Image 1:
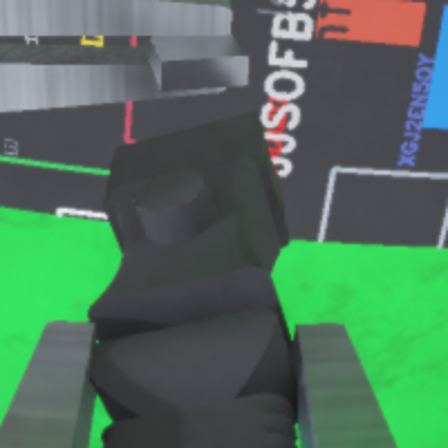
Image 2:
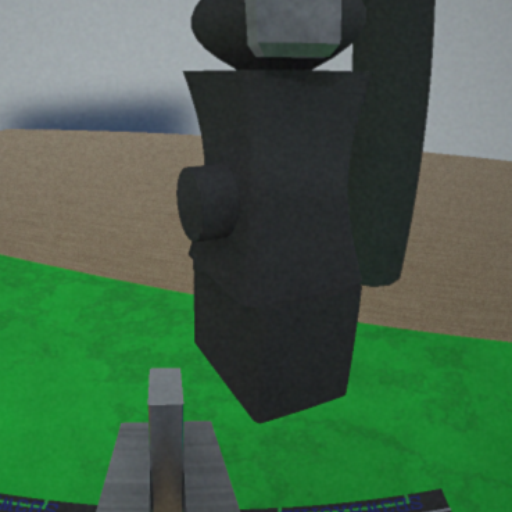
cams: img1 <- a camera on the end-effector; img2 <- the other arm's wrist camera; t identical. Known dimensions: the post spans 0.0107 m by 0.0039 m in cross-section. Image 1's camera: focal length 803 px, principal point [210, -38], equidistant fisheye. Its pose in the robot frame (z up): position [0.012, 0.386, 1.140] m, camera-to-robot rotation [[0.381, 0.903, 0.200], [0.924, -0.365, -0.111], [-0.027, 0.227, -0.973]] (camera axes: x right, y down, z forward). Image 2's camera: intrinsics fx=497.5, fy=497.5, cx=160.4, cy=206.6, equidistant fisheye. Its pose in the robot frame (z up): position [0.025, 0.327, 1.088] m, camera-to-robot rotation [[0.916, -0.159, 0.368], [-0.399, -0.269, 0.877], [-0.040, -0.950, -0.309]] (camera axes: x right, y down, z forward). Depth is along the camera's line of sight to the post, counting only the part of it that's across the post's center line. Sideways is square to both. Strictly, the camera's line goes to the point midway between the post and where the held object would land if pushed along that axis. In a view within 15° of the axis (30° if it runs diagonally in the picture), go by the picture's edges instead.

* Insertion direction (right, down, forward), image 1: [-0.22, -0.24, 0.94]
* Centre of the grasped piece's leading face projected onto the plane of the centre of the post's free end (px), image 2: [264, 385]
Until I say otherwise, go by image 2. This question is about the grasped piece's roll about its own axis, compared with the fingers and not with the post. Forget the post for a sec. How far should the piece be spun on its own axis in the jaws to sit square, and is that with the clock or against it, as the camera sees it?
17 degrees with the clock
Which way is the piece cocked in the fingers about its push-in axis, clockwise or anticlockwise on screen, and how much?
anticlockwise, 17°
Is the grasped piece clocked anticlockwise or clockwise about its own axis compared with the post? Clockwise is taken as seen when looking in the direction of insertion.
Anticlockwise
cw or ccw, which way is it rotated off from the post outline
ccw
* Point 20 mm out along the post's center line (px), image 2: [162, 217]
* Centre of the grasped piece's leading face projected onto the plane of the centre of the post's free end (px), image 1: [194, 160]
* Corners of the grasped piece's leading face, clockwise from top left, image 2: [192, 341], [270, 324], [349, 396], [256, 427]
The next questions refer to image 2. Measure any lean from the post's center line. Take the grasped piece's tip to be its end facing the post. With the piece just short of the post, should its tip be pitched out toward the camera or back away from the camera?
Out toward the camera
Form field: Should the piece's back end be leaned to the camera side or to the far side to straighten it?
The back end should be leaned 12° to the far side.
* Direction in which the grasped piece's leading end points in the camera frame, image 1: [-0.01, -0.23, 0.97]
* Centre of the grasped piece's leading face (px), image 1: [197, 168]
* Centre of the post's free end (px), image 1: [204, 73]
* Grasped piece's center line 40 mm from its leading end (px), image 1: [196, 398]
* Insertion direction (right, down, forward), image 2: [0.02, 1.00, 0.07]
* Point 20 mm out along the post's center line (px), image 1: [248, 150]
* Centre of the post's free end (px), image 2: [165, 385]
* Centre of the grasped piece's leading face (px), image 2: [264, 368]
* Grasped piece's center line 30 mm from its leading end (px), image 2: [273, 103]
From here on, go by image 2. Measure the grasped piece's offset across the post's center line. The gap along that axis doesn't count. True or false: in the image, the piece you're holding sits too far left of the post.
False
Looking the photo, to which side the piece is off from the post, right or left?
Right
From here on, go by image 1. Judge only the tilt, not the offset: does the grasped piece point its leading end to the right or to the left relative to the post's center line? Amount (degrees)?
Right, 10 degrees
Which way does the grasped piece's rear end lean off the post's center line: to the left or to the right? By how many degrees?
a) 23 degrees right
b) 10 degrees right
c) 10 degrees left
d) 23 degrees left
c
